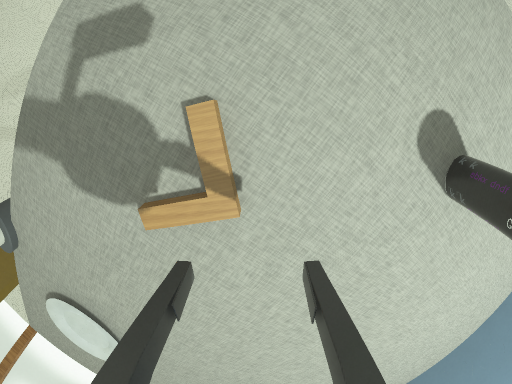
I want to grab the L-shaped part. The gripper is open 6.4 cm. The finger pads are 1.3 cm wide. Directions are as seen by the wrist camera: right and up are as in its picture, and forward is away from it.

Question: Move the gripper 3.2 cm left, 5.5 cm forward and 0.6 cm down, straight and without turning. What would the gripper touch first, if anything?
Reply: Nothing

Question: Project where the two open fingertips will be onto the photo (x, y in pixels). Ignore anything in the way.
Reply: [173, 253] and [249, 254]

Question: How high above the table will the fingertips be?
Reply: 4.1 cm

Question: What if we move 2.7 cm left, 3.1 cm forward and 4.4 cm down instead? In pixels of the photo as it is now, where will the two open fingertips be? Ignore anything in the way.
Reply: [174, 307] and [255, 311]

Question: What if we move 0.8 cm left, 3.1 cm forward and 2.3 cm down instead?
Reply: [195, 284] and [282, 285]
